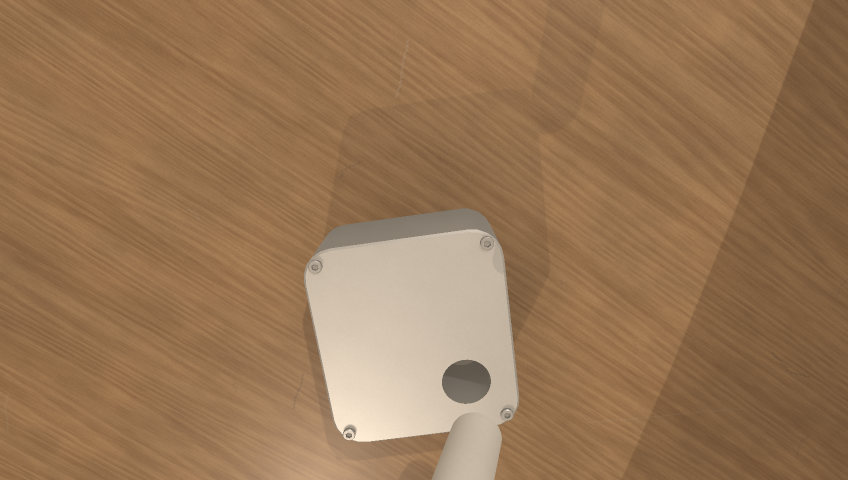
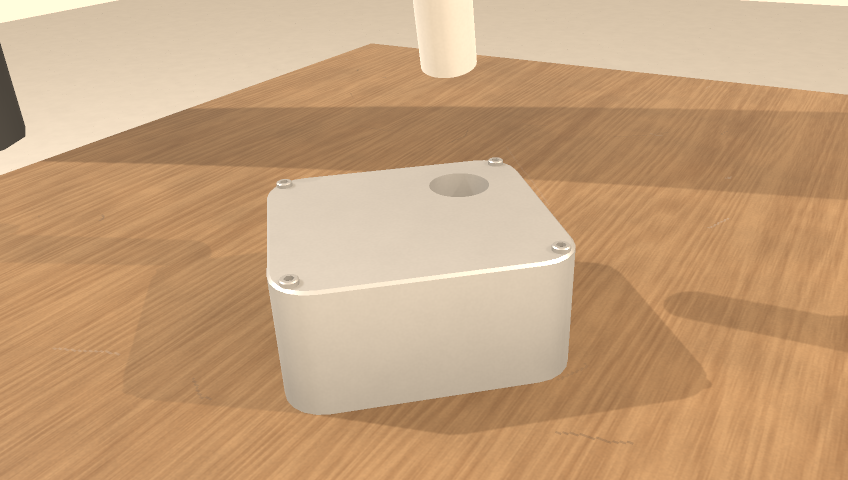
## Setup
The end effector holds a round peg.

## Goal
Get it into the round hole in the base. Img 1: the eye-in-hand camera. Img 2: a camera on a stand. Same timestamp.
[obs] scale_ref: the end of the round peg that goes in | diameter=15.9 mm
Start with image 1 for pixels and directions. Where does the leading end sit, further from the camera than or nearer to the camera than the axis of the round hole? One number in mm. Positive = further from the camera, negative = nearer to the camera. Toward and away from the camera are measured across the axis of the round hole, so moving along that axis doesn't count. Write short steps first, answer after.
Image 1: leading end at (475, 436), round hole at (466, 382)
Image 2: leading end at (448, 63), round hole at (459, 184)
Let g be the gap along the axis, d the offset away from image 1's camera, and s the offset to the right in image 1
s ≈ 0.5 mm
In image 1 it looks 16.5 mm out along the axis: 0.5 g + 0.87 d = 16.5
In image 2 it looks 34.3 mm out along the axis: 0.92 g + 0.09 d + 0.38 s = 34.3
Solving: g = 37.3 mm, d = -2.5 mm
=> -2.5
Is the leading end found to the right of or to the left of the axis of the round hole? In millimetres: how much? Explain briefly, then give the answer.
Leading end at (475, 436), round hole at (466, 382)
Gap along the axis ≈ 37.4 mm
Pushed straight in, it lands at (466, 376)
Its miss has a component of 1.3 px to the right
Scale that way ≈ 2.66 px/mm
Offset = 1.3 / 2.66 = 0.5 mm
=> 0.5 mm right
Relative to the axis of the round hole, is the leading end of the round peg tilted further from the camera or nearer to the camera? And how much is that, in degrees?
7 degrees further
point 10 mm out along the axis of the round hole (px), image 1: (468, 396)
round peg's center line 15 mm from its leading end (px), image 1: (468, 463)
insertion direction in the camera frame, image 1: [0.00, -0.26, 0.97]
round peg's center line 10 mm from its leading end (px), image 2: (445, 31)
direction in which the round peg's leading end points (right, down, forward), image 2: [0.11, 0.74, 0.66]
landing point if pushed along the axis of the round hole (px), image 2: (451, 185)
